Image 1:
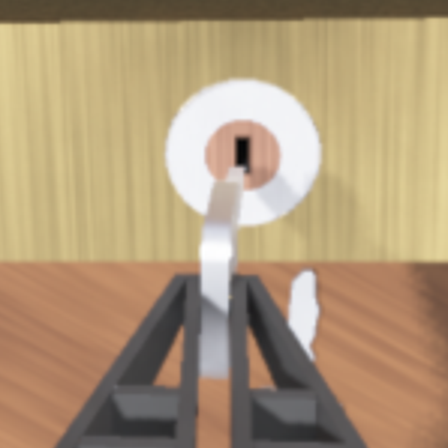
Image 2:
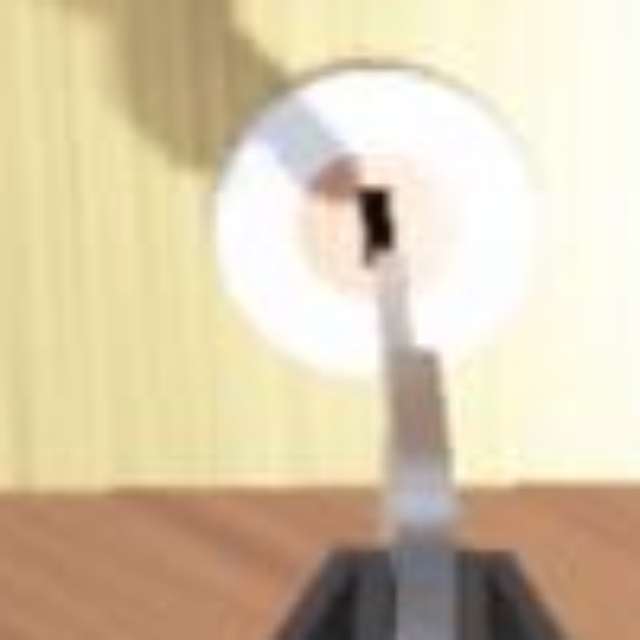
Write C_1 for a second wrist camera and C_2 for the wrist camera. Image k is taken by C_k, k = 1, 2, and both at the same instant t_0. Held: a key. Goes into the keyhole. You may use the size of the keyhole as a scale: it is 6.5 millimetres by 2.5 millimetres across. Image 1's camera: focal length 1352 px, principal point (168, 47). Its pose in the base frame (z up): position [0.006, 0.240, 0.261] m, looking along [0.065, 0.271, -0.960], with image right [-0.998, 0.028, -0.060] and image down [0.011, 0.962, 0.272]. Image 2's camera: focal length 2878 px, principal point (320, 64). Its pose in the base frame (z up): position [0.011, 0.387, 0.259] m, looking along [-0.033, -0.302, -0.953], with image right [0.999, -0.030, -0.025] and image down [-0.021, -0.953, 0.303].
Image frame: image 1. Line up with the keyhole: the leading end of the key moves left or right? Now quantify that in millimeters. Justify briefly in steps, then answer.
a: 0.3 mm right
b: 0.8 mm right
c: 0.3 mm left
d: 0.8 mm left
Tip at (237, 173), keyhole at (242, 155)
Gap along the axis ≈ 8.5 mm
Pushed straight in, it lands at (237, 153)
Its miss has a component of 5.2 px left
Scale that way ≈ 6.5 px/mm
Offset = 5.2 / 6.5 = 0.8 mm
Answer: b

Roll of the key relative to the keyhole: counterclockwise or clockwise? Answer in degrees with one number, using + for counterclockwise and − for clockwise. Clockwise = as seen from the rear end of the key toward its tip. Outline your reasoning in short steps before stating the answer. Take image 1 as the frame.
Across its tip, its midline runs from (230, 172) to (244, 173)
Matched to the keyhole, that would run from (230, 173) to (244, 173)
So it's rolled about 2° clockwise
Answer: -2

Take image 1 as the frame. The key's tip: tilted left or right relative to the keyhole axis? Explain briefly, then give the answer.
Tip at (237, 173)
30 mm back along its center line: (224, 249)
If it were straight, that would be at (234, 258)
The difference has a component of 10.2 px left
At about 7.91 px/mm, that's 10.2 / 7.91 = 1.3 mm
Its rear end leans asin(1.3 / 30) = 2° that way, so its tip points right
Answer: right

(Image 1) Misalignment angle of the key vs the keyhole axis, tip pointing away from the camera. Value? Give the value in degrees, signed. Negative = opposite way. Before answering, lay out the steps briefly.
Tip at (237, 173)
30 mm back along its center line: (224, 249)
If it were straight, that would be at (234, 258)
The difference has a component of 8.3 px toward the camera
At about 7.22 px/mm, that's 8.3 / 7.22 = 1.1 mm
Its rear end leans asin(1.1 / 30) = 2° that way, so its tip points away from the camera
Answer: +2

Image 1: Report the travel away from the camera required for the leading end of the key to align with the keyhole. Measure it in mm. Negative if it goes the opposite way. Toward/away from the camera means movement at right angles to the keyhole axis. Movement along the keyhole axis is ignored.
+0.3
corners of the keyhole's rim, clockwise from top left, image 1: (234, 135), (250, 135), (251, 175), (234, 175)
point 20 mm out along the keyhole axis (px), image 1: (241, 205)
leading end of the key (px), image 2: (388, 276)
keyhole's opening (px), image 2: (377, 227)
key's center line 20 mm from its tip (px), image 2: (401, 406)
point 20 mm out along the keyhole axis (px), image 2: (375, 337)
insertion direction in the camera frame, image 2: [0.03, -0.30, 0.95]
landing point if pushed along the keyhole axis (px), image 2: (388, 232)

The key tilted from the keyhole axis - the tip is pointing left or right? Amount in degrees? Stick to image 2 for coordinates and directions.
left, 2°

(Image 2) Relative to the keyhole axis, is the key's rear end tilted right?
yes
